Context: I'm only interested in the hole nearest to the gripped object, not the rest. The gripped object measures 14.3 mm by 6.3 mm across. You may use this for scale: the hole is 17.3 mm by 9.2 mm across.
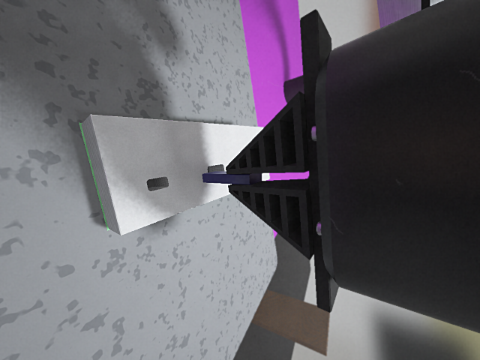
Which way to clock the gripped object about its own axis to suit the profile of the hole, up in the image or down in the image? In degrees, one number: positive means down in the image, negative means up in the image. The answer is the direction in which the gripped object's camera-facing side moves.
+1
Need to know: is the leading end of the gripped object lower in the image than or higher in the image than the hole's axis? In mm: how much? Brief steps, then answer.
Tip at (209, 176), hole at (217, 171)
Gap along the axis ≈ 1.5 mm
Pushed straight in, it lands at (208, 176)
Its miss has a component of 5.2 px down in the image
Scale that way ≈ 1.36 px/mm
Offset = 5.2 / 1.36 = 3.8 mm
So: lower, 3.8 mm
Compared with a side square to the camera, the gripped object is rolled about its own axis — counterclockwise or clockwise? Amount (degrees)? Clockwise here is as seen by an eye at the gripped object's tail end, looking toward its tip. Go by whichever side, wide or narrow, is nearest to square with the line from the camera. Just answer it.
counterclockwise, 10°
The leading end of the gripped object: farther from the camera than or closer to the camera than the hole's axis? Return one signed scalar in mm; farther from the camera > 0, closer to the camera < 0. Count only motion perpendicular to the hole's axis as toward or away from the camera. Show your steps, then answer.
Tip at (209, 176), hole at (217, 171)
Gap along the axis ≈ 1.5 mm
Pushed straight in, it lands at (208, 176)
Its miss has a component of 8.9 px closer to the camera
Scale that way ≈ 1.0 px/mm
Offset = 8.9 / 1.0 = 8.9 mm
So: -8.9
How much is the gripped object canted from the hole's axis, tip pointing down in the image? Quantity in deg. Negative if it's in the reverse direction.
-3
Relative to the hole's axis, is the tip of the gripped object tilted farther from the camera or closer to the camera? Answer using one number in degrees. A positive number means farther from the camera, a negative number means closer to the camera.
-2
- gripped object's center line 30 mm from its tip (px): (244, 177)
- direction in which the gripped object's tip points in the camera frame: [-0.79, -0.04, 0.61]
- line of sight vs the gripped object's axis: 44°
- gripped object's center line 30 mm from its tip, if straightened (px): (243, 175)
